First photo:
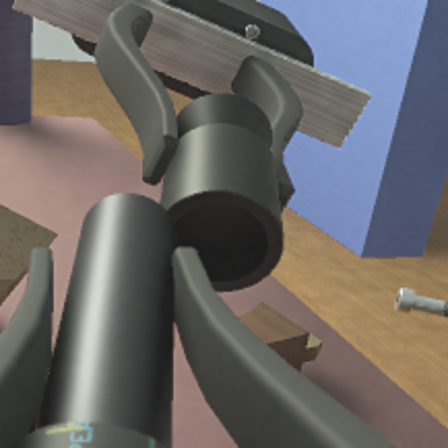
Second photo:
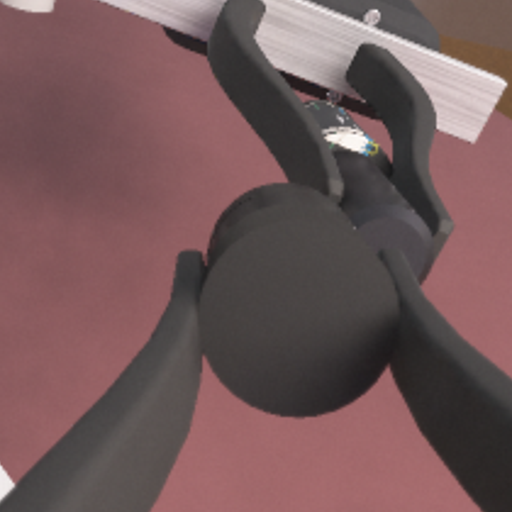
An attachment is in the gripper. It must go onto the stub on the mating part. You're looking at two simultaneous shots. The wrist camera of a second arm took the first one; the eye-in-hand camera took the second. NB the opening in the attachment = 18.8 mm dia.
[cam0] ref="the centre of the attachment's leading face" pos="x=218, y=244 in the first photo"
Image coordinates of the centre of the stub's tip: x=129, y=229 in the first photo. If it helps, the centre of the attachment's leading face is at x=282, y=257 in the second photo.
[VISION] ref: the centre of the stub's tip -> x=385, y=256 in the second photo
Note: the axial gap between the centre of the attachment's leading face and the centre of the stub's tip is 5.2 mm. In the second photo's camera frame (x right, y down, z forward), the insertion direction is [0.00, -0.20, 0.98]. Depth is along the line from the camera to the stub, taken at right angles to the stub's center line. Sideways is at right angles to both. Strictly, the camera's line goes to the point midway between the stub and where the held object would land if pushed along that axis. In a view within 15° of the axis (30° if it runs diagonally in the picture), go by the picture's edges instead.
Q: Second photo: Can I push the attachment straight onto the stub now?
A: No. Swing the attachment's rear end 5° away from the viewer, pivoting on its leading end. Shift the attachment 16.0 mm to the right and 7.8 mm away from the viewer. Then push it straight on.
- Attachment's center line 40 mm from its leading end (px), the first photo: x=220, y=143
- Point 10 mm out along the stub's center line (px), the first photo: x=132, y=203
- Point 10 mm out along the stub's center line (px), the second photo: x=395, y=273
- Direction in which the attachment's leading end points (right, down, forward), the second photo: [0.01, -0.10, 0.99]
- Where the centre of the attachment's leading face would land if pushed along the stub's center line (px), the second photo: x=281, y=248
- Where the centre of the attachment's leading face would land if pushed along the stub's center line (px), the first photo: x=219, y=258

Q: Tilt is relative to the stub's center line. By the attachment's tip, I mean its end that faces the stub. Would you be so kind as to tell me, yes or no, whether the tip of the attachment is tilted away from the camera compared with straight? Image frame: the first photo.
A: Yes

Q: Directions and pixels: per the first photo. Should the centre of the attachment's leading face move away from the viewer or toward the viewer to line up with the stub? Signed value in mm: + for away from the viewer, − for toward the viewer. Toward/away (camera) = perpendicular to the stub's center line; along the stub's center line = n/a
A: -5.9

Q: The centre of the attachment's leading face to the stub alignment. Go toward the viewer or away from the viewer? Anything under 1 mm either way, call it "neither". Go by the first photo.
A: Toward
